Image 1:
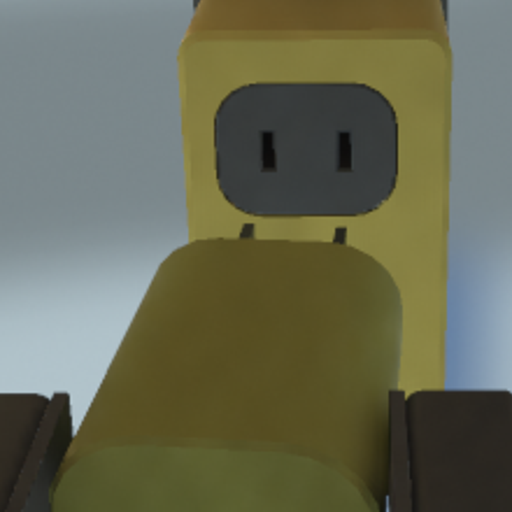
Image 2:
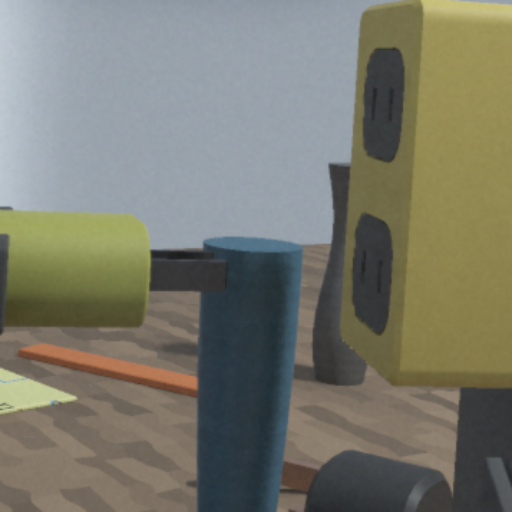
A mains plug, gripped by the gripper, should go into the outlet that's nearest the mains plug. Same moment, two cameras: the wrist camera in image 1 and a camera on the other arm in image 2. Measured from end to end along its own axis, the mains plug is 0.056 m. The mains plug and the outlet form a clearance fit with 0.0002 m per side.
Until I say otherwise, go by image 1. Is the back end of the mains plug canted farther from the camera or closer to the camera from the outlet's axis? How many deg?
farther, 1°
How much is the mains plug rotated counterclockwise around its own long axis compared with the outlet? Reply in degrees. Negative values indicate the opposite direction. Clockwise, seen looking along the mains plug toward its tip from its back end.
0
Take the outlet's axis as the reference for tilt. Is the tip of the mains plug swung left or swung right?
It's swung right.
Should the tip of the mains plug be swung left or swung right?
It should be swung left.
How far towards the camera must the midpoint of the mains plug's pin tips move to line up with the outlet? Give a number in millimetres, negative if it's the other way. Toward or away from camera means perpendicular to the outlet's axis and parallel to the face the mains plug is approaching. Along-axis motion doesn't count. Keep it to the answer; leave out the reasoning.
-0.8
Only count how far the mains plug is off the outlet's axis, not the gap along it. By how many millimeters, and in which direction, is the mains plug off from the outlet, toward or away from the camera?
0.8 mm toward the camera
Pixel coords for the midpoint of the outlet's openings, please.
(306, 151)
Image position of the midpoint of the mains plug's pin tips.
(296, 244)
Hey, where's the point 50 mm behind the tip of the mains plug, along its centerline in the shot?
(225, 494)
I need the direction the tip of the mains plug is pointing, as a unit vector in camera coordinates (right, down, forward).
[0.08, -0.34, 0.94]
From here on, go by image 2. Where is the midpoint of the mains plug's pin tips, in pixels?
(219, 270)
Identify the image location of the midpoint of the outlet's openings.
(370, 272)
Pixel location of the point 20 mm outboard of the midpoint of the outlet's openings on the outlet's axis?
(280, 269)
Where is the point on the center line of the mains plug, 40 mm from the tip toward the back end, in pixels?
(28, 267)
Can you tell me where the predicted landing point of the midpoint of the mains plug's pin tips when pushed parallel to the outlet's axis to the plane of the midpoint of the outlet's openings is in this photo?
(370, 275)
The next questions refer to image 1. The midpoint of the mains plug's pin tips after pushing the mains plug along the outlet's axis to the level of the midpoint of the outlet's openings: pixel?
(306, 146)
